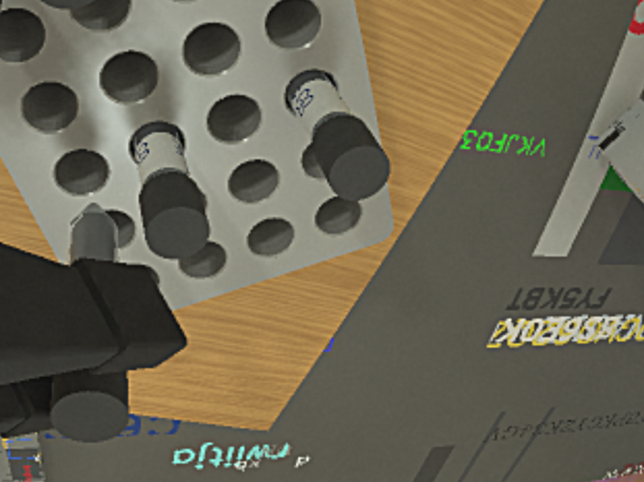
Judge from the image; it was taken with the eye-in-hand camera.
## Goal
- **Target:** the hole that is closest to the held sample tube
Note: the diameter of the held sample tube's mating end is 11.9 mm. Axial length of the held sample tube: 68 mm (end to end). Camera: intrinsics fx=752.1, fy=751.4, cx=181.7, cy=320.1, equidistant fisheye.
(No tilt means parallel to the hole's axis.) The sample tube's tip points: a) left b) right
b
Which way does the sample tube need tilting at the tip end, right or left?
Left
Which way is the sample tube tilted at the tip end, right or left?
Right
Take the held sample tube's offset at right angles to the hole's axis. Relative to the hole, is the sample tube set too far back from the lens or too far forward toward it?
Too far back from the lens, 2.0 mm.
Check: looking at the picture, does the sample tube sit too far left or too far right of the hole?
Too far right
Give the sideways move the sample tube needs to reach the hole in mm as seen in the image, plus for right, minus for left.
-2.4 mm
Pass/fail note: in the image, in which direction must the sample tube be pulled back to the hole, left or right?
Left
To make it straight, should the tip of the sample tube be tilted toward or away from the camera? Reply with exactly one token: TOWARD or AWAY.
TOWARD
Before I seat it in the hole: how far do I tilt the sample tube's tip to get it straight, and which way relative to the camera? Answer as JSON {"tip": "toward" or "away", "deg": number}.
{"tip": "toward", "deg": 1.7}
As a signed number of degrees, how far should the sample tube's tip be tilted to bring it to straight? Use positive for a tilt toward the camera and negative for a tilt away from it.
+1.7°
